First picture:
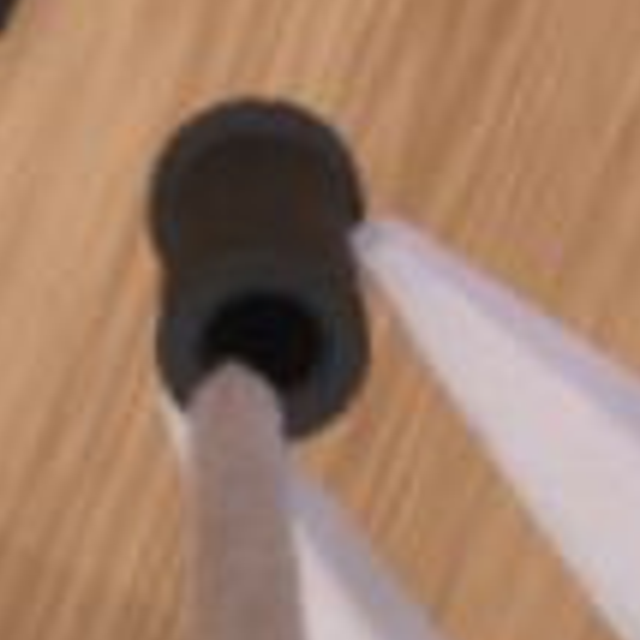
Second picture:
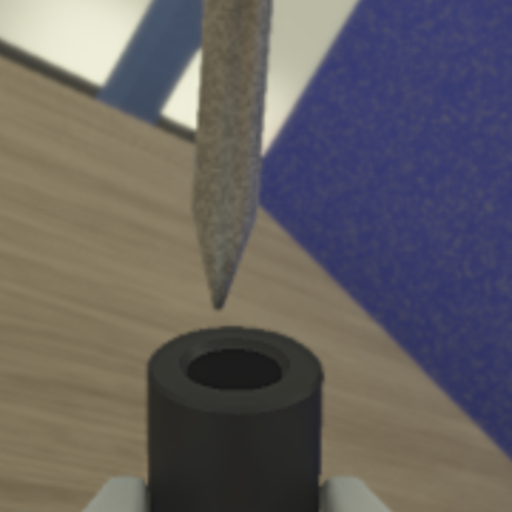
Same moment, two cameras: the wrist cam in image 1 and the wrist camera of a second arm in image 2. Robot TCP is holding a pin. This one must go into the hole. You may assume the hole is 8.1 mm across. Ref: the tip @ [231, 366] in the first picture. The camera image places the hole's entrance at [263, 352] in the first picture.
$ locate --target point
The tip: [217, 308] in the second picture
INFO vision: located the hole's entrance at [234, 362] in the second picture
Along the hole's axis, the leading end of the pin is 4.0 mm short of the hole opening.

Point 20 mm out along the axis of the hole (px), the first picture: [271, 497]
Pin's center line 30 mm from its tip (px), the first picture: [244, 571]
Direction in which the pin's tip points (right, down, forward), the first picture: [-0.05, -0.18, 0.98]
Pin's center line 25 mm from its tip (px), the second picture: [237, 15]
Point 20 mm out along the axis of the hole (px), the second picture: [236, 132]
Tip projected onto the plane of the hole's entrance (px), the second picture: [217, 352]
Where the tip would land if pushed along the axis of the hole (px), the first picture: [230, 340]
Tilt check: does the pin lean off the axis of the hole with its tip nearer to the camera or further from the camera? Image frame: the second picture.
Nearer
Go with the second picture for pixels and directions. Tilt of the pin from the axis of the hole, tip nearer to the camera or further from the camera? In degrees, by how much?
Nearer, 4 deg
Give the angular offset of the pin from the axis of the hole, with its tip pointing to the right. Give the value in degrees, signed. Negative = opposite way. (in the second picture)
-3
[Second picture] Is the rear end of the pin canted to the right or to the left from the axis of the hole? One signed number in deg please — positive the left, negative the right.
-3
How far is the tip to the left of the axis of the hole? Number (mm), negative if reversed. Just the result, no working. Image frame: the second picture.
1
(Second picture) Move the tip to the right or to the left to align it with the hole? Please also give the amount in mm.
Right, 1 mm
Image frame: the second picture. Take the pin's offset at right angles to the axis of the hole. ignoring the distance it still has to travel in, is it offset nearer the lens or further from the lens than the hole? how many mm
further from the lens, 2 mm
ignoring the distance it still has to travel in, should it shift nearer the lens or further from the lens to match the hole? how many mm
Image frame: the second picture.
nearer the lens, 2 mm
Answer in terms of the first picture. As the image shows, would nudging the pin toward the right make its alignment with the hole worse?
No
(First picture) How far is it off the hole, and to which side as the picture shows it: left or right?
2 mm to the left
